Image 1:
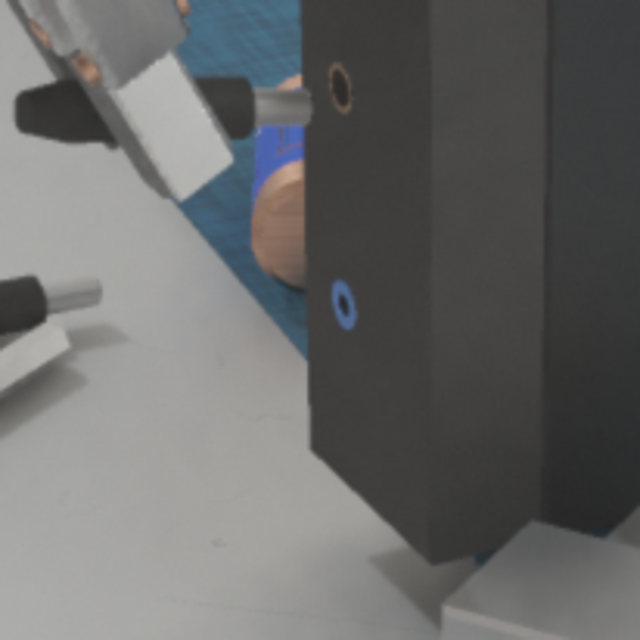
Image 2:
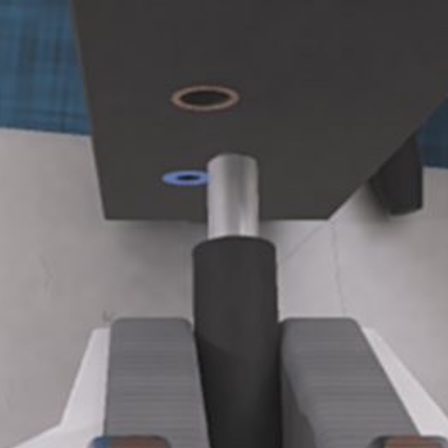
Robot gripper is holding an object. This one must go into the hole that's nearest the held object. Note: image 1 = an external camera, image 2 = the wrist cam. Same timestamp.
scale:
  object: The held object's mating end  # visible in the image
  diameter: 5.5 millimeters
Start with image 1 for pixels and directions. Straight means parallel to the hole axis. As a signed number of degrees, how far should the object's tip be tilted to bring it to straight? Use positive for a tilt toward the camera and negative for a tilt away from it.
+5°
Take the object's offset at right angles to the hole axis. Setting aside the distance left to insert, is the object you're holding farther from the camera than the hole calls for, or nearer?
Nearer
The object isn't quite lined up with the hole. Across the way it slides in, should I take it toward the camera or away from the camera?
away
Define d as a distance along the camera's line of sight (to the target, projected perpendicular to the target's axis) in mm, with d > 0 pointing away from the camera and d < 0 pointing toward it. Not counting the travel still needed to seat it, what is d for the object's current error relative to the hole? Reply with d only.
-2.6
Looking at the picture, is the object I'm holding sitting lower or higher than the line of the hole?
lower
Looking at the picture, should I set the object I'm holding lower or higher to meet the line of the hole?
higher
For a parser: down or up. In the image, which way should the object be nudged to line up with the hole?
up
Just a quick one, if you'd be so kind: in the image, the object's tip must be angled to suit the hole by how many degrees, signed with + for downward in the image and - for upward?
-10°
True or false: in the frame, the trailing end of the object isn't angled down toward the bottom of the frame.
True
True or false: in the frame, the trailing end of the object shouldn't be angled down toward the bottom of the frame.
False
